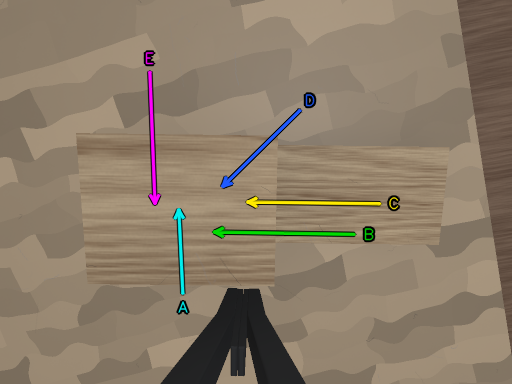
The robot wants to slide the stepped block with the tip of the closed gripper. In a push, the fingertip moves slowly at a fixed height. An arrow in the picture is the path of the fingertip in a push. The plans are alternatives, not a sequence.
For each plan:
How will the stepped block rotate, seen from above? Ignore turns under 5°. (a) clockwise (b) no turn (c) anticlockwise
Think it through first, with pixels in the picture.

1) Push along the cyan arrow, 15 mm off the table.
Center of mass: (241, 197)
Path: (182, 293) to (178, 209)
Looking along the push, its line passes 26 mm left of the center of mass.
Pushing on the left turns it clockwise.
Answer: a

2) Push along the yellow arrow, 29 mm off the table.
Center of mass: (241, 197)
Path: (379, 203) to (248, 202)
The line of the push goes through the center of mass.
That leaves almost no lever to turn it.
Answer: b
